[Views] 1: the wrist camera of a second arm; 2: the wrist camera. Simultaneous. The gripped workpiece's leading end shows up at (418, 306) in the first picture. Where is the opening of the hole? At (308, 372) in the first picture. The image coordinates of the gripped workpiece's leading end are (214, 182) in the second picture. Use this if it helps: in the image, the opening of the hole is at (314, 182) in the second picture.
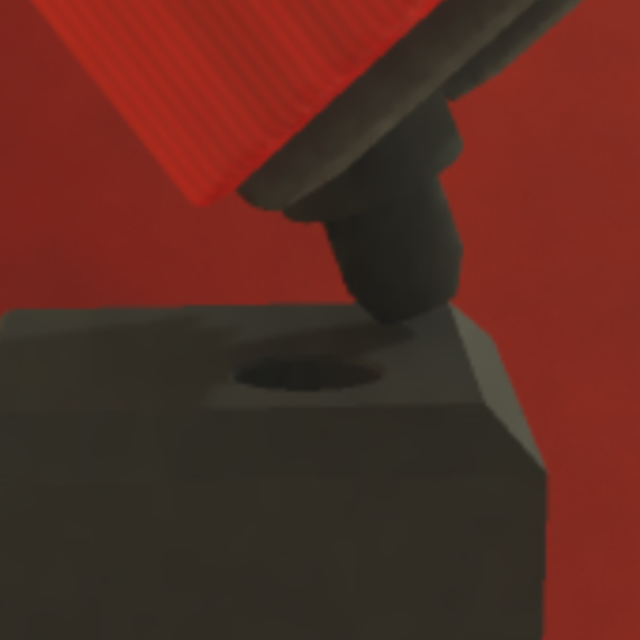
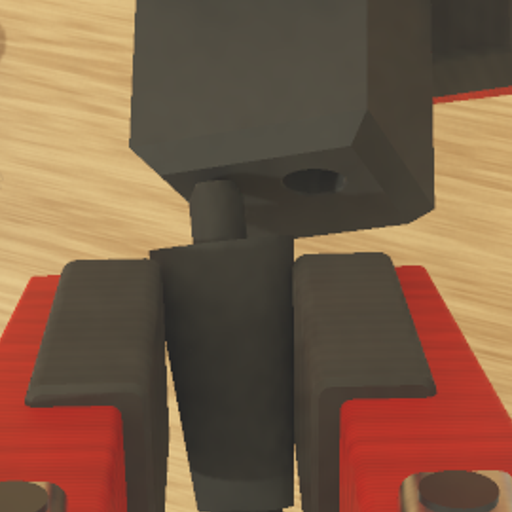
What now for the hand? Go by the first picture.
Tilt the gripped workpiece's rear end 20 deg to the right, pivoting on its tip. Move the gripped workpiece 4.2 mm to the left and 7.9 mm nearer to the camera. Then push it straight in.

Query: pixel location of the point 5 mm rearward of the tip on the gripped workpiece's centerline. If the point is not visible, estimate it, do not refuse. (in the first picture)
(375, 186)

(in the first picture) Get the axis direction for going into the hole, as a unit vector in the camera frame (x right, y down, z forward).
[0.02, 0.90, 0.43]

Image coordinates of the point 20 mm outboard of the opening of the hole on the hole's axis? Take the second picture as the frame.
(312, 399)

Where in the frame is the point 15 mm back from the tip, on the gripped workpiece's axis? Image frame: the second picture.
(230, 351)

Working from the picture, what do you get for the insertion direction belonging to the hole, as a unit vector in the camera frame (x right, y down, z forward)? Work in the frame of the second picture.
[0.03, -0.96, 0.27]

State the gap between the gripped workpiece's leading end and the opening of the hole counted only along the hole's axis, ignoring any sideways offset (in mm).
0.7

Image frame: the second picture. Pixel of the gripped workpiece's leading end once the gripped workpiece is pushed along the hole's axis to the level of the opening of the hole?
(214, 174)

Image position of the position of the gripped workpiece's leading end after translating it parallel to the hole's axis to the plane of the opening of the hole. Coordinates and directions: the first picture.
(418, 325)
